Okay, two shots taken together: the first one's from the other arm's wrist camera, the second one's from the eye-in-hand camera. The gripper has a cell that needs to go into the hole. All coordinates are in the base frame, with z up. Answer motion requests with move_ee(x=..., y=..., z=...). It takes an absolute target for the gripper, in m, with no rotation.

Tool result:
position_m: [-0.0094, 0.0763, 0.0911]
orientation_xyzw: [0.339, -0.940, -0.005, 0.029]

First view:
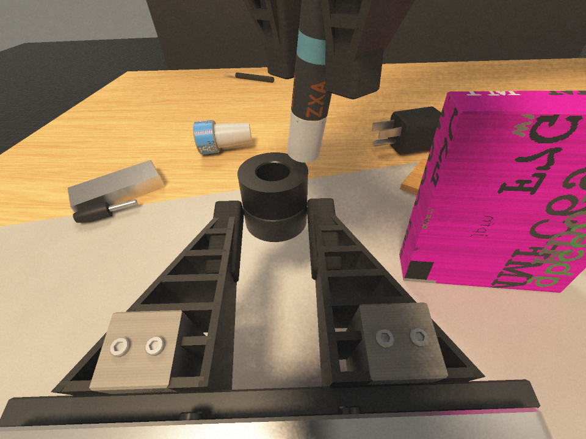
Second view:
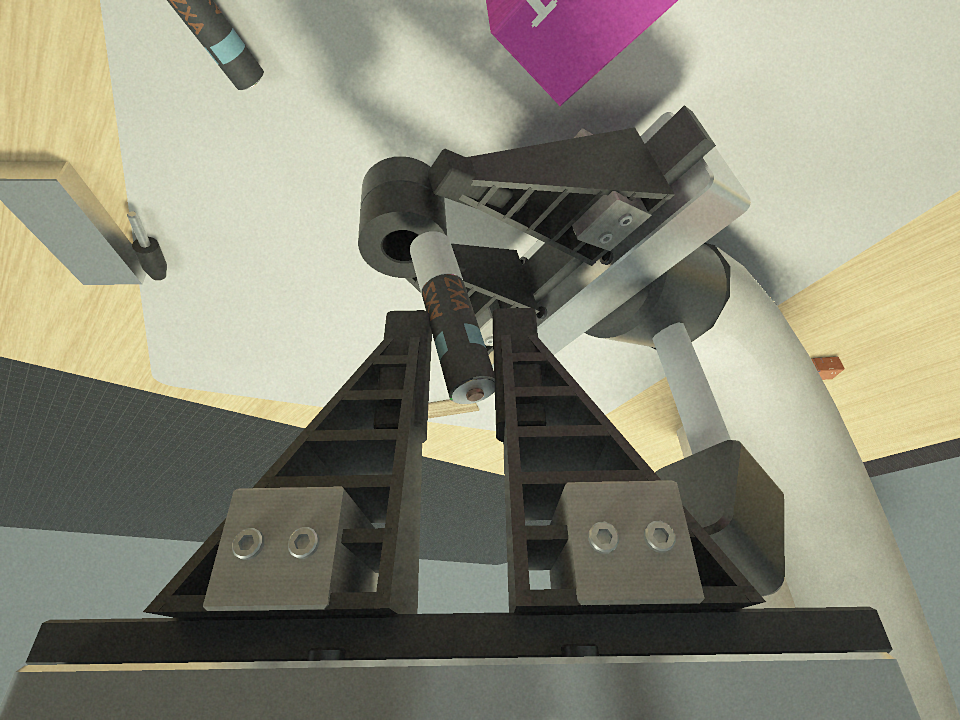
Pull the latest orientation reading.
[0.339, -0.940, -0.005, 0.029]
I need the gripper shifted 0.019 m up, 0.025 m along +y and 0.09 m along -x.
move_ee(x=-0.0994, y=0.1013, z=0.1101)
